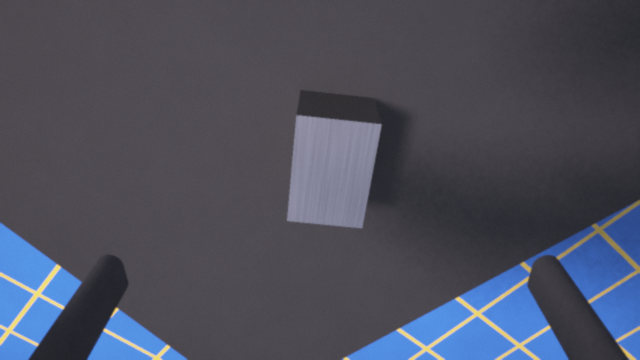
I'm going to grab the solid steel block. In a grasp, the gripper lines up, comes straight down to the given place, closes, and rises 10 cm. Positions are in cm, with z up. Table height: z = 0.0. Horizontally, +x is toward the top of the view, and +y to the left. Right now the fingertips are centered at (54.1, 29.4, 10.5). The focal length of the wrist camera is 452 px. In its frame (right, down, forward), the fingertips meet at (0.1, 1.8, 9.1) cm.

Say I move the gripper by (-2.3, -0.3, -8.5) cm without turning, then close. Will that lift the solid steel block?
Yes.

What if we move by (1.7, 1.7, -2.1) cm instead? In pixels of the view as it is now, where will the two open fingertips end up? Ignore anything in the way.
(73, 149) and (434, 149)
